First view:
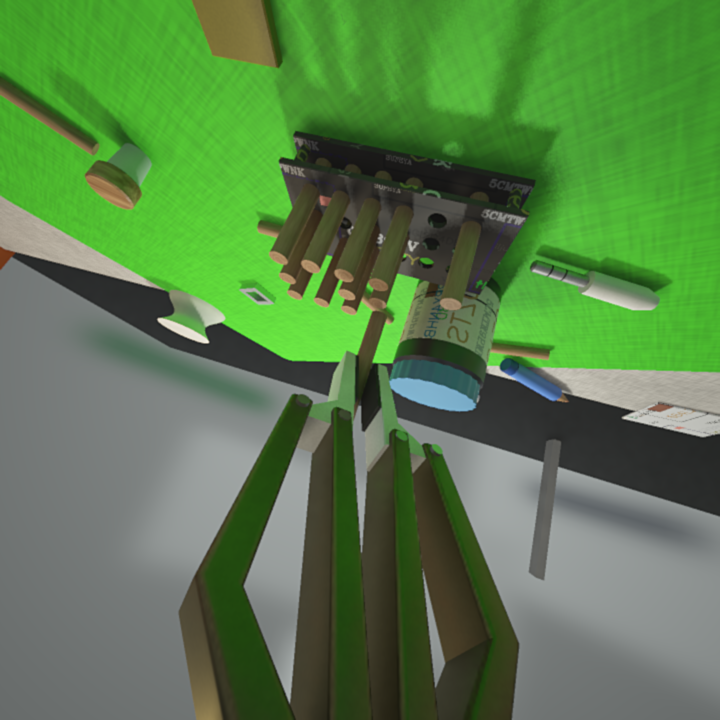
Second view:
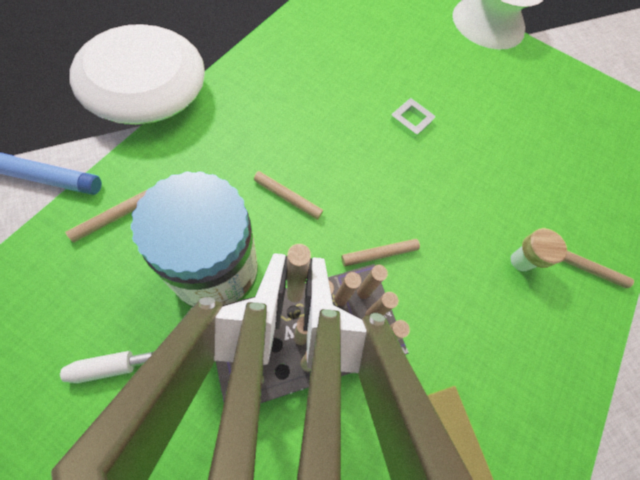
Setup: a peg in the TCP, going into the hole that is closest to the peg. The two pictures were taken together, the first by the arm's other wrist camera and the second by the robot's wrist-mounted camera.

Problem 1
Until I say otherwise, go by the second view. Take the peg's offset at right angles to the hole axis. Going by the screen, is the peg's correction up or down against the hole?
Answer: The correction is down on the screen.
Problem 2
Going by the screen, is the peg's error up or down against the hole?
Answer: The error is up on the screen.
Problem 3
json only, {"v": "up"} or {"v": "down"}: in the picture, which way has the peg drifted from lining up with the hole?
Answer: {"v": "up"}
